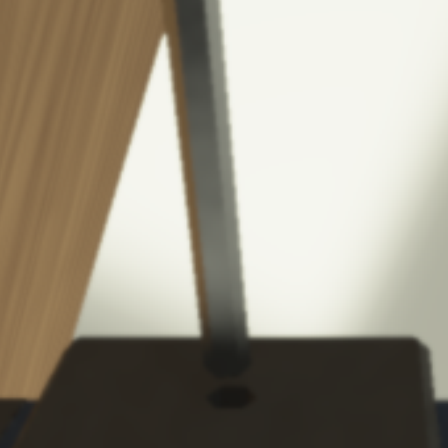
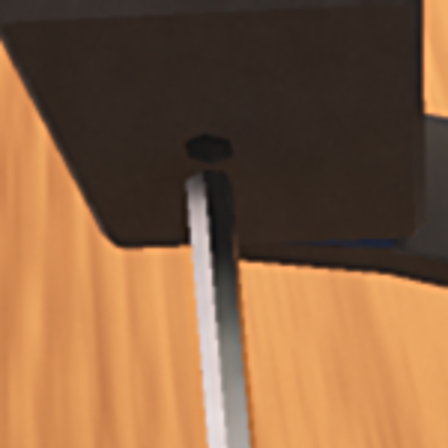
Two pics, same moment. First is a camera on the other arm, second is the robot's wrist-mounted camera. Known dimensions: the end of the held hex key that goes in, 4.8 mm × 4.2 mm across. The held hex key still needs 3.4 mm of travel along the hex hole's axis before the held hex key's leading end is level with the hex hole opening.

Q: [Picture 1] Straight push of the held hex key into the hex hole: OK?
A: No. Tilt the held hex key's tail end 4° away from the camera, pivoting on its tip. Roll it 6° clockwise, as seen from its tail end. Then push it straight in.
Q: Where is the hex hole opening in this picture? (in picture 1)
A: (231, 397)
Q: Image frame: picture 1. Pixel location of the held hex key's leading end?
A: (227, 368)
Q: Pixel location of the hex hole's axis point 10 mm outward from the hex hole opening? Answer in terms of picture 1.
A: (223, 308)
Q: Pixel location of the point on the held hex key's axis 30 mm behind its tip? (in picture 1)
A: (197, 64)
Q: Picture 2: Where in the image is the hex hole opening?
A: (209, 149)
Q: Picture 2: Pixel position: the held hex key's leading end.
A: (209, 180)
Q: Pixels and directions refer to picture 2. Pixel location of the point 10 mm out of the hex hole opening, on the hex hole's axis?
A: (209, 240)
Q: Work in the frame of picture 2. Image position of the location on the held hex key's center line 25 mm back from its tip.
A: (229, 413)
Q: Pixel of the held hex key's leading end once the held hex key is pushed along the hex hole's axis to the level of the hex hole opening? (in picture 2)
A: (209, 149)
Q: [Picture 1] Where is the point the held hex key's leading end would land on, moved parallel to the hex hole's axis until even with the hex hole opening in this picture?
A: (230, 397)
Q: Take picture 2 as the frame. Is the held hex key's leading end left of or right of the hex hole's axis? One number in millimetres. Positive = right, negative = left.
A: 0
